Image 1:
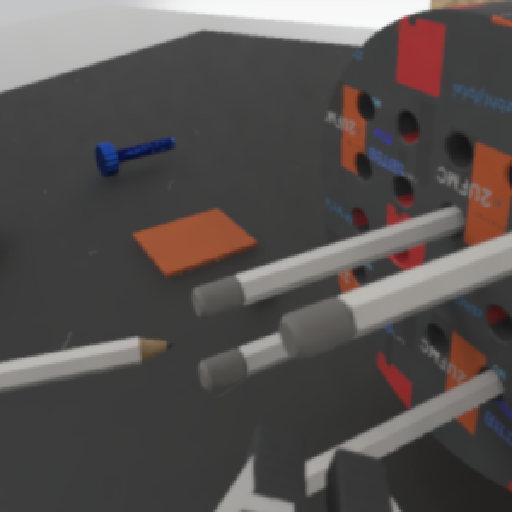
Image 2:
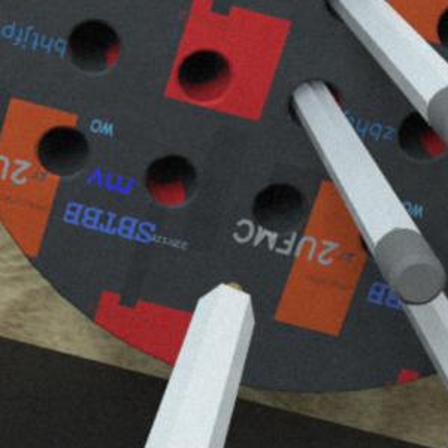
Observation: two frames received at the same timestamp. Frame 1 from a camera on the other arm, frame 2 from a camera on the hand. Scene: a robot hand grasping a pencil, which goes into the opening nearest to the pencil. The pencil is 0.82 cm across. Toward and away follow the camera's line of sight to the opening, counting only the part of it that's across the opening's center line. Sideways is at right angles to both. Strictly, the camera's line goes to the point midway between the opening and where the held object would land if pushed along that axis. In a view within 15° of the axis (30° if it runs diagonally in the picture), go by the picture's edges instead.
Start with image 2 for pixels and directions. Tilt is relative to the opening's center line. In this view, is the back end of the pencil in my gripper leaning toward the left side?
Yes
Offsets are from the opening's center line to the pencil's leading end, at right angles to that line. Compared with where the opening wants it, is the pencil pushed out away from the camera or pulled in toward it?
Pushed out
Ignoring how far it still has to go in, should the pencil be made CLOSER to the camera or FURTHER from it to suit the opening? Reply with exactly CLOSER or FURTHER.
CLOSER
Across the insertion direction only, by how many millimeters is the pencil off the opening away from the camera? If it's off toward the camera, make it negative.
+6 mm
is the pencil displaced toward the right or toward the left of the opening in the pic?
toward the left
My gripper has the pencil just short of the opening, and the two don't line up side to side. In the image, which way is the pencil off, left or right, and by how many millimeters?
Left, 6 mm
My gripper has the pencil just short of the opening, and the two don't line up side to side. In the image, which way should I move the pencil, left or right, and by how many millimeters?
Right, 6 mm
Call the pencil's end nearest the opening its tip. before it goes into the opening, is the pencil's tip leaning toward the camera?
no
